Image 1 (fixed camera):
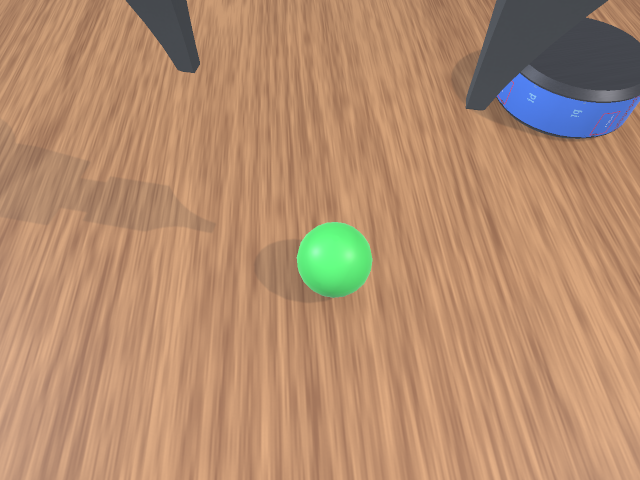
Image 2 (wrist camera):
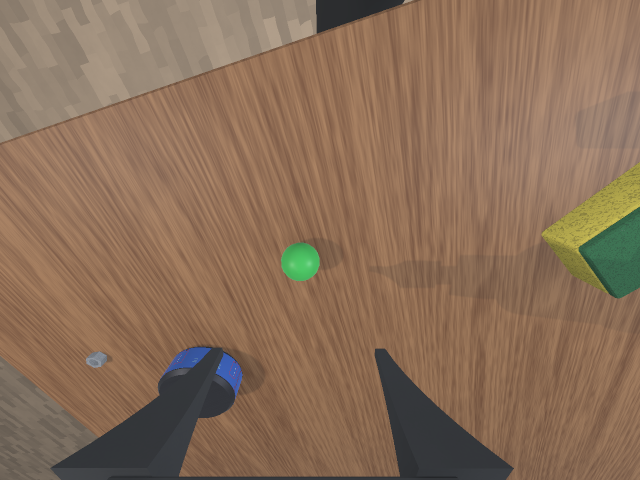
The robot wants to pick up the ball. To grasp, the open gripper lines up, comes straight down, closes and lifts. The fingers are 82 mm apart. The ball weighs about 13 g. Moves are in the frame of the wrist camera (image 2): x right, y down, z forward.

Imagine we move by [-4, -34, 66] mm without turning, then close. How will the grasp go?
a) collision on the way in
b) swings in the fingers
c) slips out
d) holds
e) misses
c

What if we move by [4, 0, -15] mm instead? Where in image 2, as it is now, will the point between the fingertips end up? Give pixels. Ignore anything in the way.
[305, 367]

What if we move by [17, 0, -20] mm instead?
[332, 373]

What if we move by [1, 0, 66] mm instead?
[307, 311]

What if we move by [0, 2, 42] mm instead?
[304, 324]
